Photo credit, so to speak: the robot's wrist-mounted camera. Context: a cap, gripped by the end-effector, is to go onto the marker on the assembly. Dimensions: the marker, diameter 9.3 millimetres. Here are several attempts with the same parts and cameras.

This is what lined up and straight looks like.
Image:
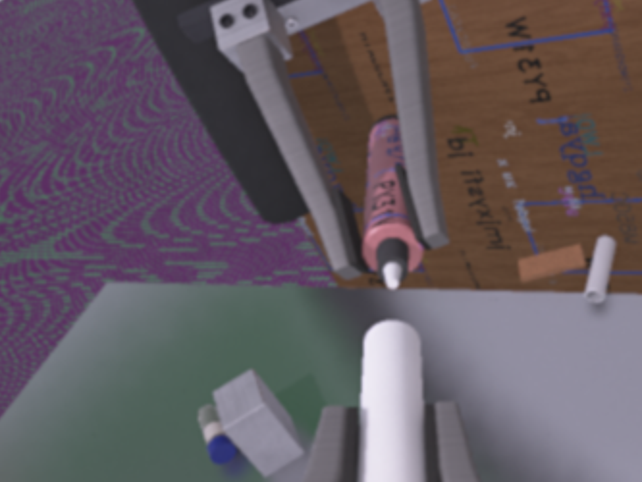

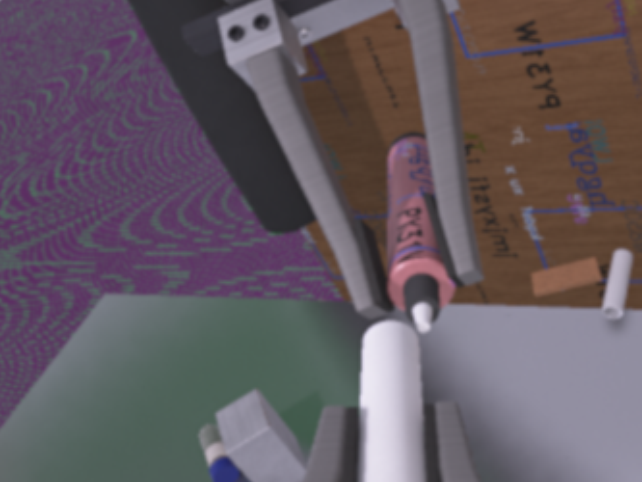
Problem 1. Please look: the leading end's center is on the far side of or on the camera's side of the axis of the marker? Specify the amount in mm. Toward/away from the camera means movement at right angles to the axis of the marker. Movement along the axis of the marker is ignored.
Far side, 2.4 mm

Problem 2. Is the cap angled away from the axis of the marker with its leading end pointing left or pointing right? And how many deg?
0°
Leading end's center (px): (390, 342)
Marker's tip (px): (423, 327)
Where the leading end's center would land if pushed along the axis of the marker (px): (390, 336)
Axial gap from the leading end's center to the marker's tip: 2.2 mm

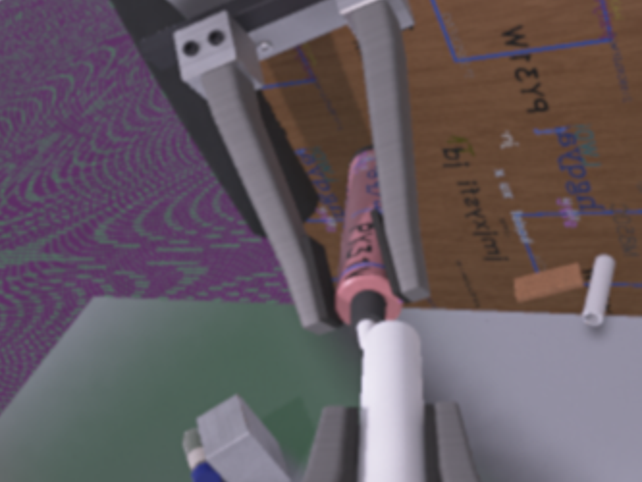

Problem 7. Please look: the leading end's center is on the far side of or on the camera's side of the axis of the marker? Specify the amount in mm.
Camera's side, 1.9 mm

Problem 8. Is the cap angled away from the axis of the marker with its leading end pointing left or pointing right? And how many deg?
0°
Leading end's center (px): (392, 342)
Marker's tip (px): (366, 344)
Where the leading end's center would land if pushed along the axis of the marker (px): (392, 338)
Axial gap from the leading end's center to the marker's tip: 1.4 mm

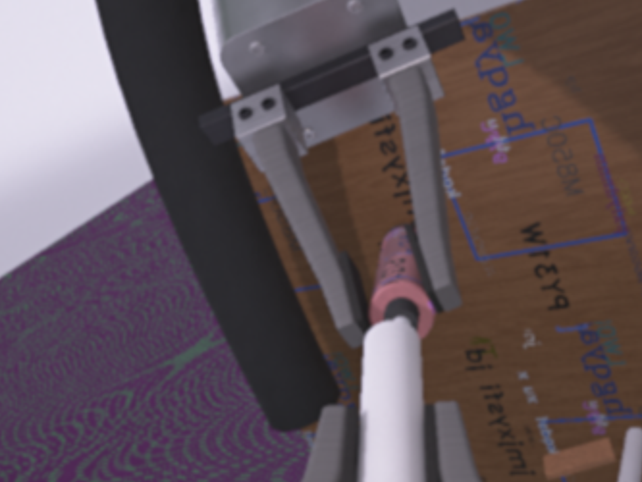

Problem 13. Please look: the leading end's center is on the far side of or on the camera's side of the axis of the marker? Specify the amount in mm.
Far side, 0.2 mm

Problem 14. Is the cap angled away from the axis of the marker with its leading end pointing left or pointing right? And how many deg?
Left, 3°
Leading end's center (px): (392, 342)
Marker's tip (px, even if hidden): (400, 334)
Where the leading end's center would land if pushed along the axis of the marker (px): (393, 334)
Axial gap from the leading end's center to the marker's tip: 5.7 mm

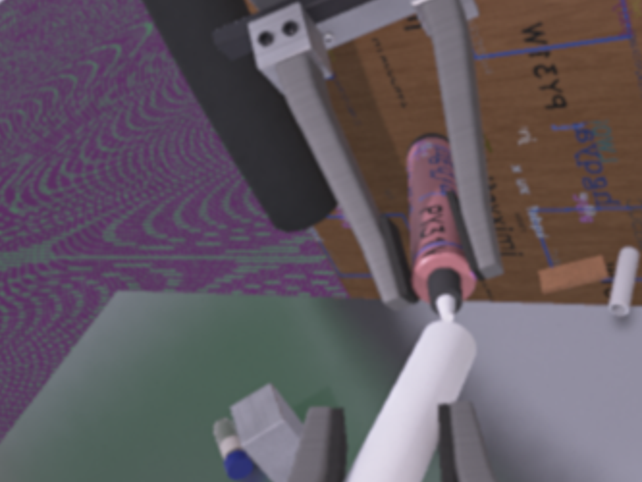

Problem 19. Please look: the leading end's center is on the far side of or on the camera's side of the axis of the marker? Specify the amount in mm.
Camera's side, 3.1 mm

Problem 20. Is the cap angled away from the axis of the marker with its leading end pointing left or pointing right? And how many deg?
Right, 21°
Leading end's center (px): (449, 343)
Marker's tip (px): (447, 317)
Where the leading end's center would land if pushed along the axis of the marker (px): (446, 307)
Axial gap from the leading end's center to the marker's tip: 13.8 mm

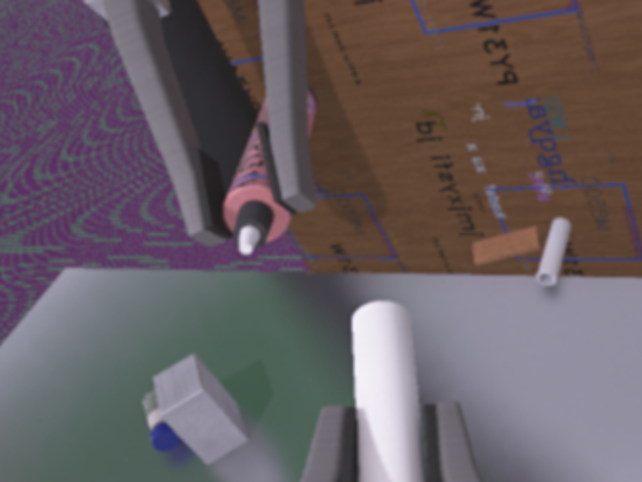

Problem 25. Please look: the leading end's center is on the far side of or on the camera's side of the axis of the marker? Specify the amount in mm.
Far side, 1.6 mm

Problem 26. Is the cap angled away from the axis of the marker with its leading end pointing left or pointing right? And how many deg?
Left, 7°
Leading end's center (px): (381, 318)
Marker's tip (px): (245, 248)
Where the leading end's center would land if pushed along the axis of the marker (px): (382, 275)
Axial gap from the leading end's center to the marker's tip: 17.3 mm

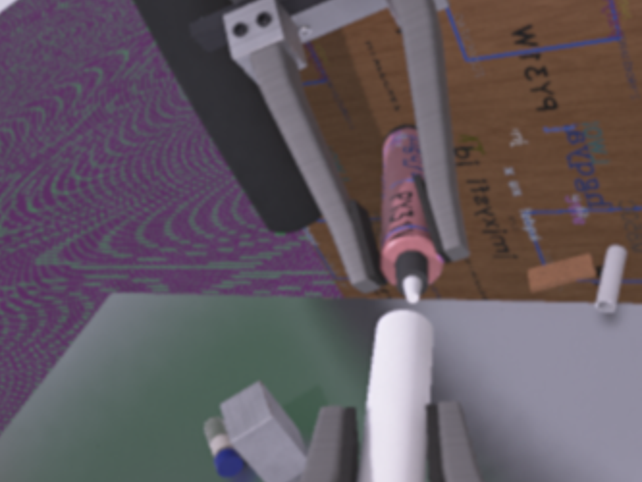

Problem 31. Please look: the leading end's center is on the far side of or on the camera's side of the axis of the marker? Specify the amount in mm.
Camera's side, 3.8 mm

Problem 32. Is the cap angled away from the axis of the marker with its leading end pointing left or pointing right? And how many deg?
Right, 5°
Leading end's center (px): (405, 330)
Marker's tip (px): (412, 298)
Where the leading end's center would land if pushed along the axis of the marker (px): (404, 285)
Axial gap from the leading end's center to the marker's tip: 18.4 mm
